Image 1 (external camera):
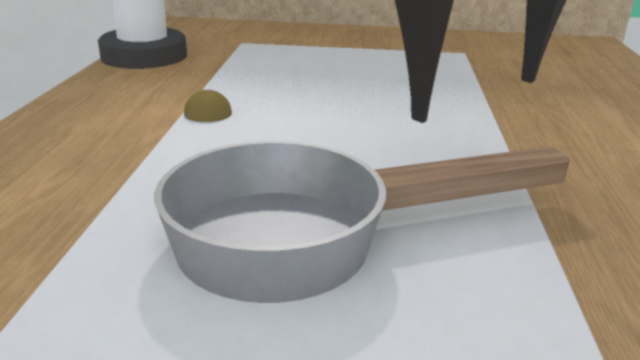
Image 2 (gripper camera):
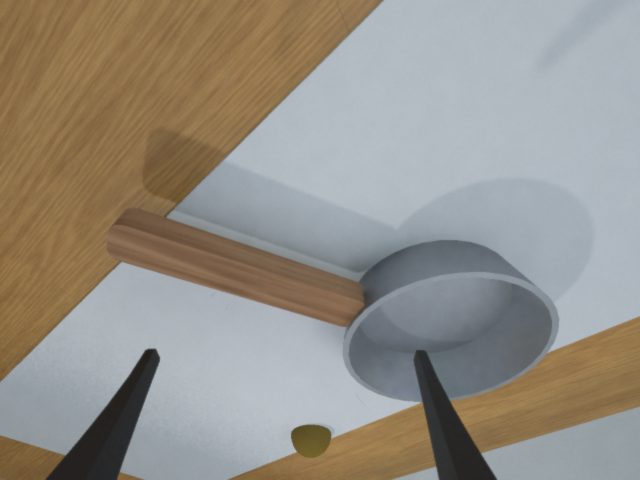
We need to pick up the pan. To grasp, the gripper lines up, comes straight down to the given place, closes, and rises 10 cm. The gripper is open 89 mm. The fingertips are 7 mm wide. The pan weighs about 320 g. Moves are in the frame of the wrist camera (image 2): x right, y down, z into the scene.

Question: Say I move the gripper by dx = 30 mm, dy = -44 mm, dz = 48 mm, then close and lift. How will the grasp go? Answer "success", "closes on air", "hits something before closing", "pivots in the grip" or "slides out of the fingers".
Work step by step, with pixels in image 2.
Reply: Open fingertips: (267, 229) and (449, 231)
Their height above the table: 14 mm
Way in: clear.
Between the pads: nothing. They close 6 mm to the side of it.
Answer: closes on air

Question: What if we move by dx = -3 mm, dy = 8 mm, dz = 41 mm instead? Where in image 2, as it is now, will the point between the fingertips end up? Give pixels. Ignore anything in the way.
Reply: (288, 342)

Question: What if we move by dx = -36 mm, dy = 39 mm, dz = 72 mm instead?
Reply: (234, 379)

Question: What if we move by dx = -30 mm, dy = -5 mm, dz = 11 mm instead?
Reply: (210, 331)

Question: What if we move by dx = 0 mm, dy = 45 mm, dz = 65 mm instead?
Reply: (298, 397)

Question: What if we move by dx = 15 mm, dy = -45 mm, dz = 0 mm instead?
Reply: (330, 223)

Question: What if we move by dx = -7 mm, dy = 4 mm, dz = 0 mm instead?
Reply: (266, 364)

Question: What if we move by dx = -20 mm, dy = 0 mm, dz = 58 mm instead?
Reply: (260, 316)

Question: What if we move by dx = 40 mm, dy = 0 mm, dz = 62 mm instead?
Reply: (373, 314)
